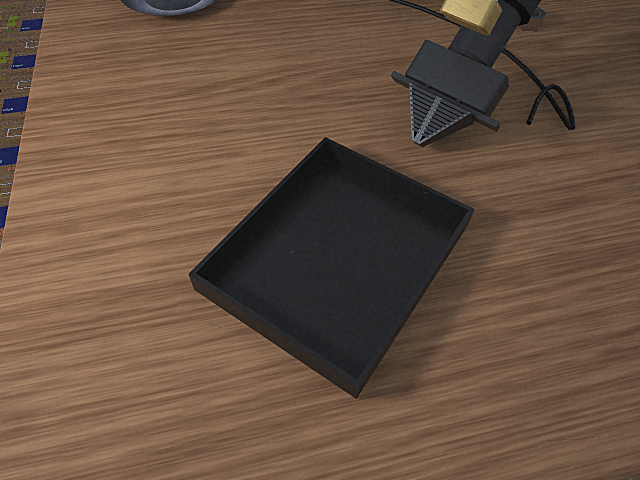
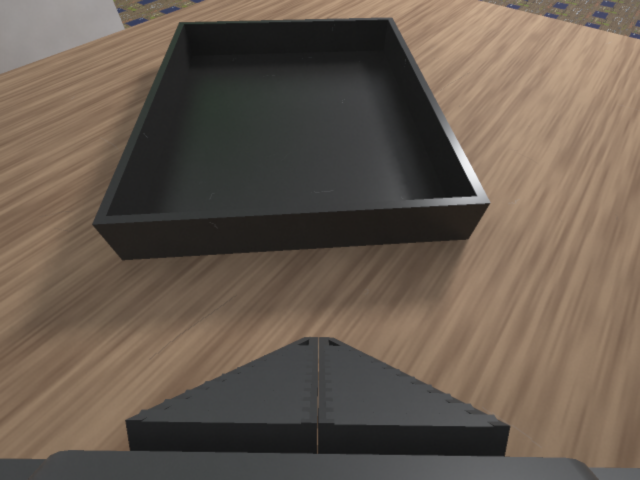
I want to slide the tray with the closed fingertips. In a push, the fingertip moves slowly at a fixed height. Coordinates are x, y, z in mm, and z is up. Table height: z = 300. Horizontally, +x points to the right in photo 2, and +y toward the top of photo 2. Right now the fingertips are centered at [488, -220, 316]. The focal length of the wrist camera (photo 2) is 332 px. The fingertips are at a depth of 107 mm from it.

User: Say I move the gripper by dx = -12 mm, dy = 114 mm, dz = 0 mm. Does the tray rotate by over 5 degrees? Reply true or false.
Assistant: false
